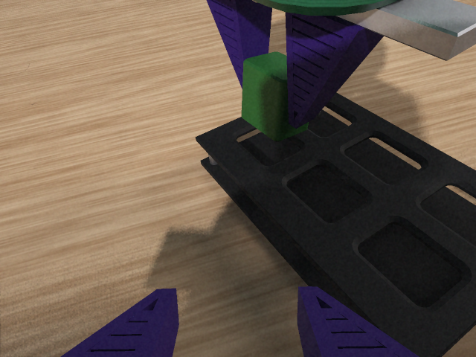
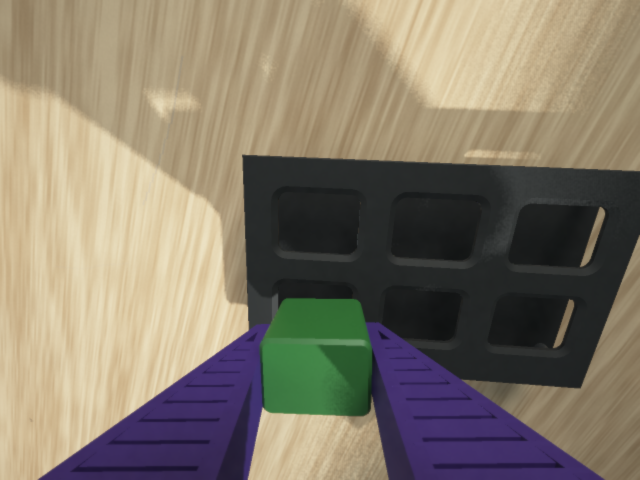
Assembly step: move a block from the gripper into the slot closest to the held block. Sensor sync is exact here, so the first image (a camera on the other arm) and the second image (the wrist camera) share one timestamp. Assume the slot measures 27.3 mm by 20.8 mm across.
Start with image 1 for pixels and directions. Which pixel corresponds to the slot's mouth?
[267, 141]
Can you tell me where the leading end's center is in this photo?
[273, 123]
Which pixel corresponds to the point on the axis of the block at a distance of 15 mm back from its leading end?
[276, 92]
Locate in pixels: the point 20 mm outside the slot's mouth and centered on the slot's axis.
[266, 104]
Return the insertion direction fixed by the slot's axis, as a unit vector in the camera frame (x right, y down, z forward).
[0.08, 0.71, 0.70]
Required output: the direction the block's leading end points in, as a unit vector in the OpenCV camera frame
[-0.03, 0.77, 0.64]
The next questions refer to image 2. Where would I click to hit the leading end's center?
[321, 325]
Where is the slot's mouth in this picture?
[314, 311]
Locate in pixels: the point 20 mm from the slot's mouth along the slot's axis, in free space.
[309, 347]
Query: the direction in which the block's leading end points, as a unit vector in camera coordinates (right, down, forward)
[0.06, -0.14, 0.99]
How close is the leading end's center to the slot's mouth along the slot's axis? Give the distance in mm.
11 mm
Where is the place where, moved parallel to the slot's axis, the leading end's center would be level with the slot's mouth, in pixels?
[322, 308]
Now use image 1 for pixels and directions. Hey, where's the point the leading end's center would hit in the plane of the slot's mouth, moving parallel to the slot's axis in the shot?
[273, 142]
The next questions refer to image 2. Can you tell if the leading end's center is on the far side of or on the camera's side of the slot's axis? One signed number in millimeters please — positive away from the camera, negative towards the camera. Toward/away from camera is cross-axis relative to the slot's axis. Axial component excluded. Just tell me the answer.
-2
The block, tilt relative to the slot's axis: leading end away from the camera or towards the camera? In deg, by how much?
8° away
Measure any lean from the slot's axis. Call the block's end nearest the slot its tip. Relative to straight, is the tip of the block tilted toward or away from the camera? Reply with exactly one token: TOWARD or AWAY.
AWAY
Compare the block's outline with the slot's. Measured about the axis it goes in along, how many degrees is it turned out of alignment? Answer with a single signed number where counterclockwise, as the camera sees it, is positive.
+3 degrees
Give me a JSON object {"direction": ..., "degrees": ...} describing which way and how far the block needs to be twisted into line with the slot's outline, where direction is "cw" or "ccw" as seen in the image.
{"direction": "cw", "degrees": 3}
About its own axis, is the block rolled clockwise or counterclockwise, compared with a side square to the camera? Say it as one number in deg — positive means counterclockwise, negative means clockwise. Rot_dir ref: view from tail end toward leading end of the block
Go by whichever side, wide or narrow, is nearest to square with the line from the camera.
6
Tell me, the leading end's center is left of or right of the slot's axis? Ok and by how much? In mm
3 mm right
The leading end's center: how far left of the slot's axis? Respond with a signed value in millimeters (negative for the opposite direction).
-3
